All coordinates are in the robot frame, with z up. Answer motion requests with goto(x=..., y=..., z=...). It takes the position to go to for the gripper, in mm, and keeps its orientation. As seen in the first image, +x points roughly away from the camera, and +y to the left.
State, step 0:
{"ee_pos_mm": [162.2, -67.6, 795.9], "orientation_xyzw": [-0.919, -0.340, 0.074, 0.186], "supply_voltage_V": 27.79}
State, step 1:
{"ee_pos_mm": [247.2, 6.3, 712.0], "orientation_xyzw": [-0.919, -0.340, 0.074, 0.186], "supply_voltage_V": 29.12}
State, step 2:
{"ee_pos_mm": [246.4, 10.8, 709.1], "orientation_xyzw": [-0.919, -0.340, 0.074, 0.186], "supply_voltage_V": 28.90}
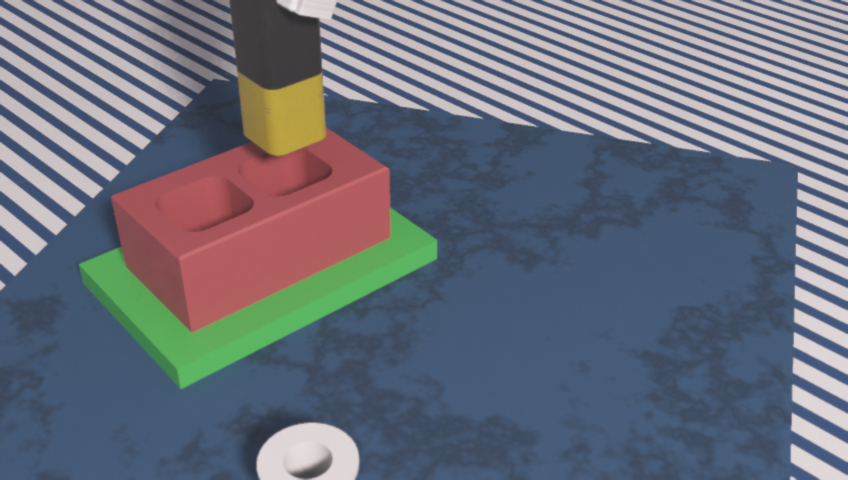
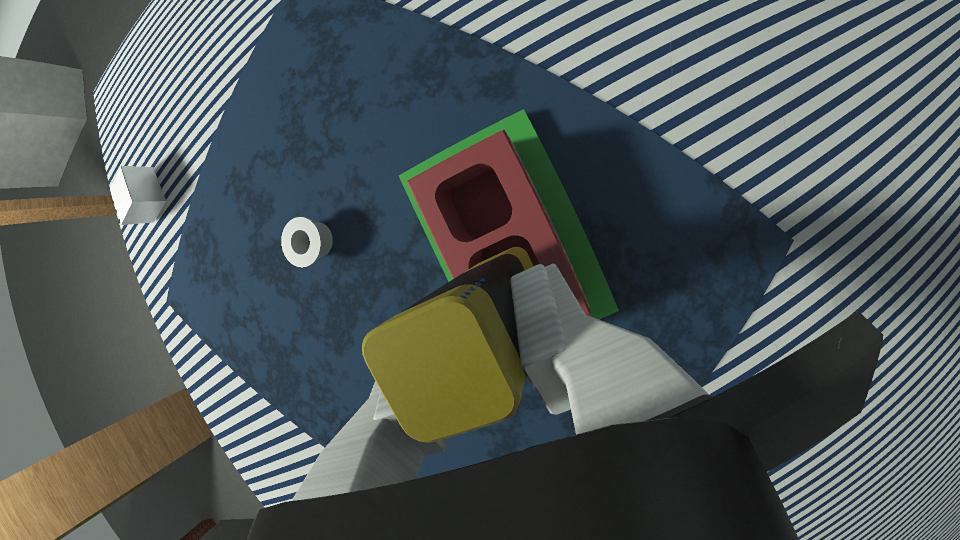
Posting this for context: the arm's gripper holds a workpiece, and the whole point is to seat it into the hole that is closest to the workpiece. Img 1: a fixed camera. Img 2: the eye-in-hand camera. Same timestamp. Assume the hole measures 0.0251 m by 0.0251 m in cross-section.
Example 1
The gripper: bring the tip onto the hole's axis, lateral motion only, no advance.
goto(x=244.4, y=11.3, z=709.1)
